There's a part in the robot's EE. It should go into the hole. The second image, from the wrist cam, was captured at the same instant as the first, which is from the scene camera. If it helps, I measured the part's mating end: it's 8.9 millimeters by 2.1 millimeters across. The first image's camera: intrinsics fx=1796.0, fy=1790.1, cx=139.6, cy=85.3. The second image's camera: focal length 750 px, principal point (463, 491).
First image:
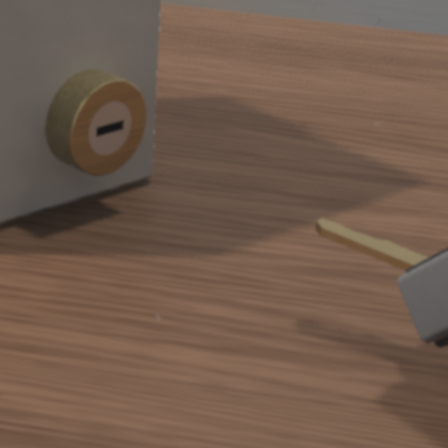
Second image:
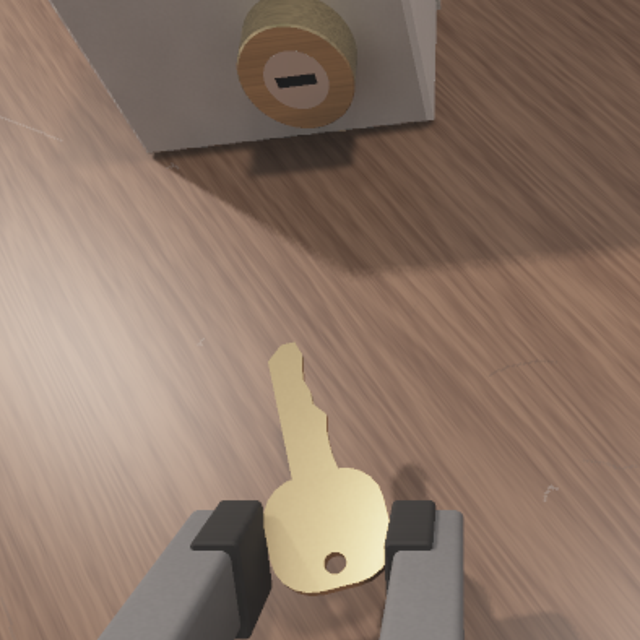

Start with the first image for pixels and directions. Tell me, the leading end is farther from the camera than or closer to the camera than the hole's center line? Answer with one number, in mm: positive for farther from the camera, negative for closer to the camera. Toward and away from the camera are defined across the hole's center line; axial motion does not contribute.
4.9

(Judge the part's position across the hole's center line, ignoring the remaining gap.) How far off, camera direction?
4.9 mm too far from the camera.

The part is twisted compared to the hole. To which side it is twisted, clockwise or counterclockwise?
Clockwise

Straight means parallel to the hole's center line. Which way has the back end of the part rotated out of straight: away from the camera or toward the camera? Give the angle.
Away from the camera, 15°
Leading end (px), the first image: (318, 223)
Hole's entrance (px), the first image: (110, 128)
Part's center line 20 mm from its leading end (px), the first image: (392, 253)
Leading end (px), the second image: (288, 346)
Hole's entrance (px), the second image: (296, 80)
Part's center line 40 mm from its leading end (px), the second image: (330, 536)
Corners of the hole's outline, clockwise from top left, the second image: (274, 78), (314, 73), (318, 83), (278, 88)
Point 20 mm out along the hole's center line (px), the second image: (288, 144)
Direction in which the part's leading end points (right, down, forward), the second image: [-0.26, -0.91, 0.31]
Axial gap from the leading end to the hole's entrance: 71.1 mm
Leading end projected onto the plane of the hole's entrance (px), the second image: (316, 90)
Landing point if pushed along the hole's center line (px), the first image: (120, 135)
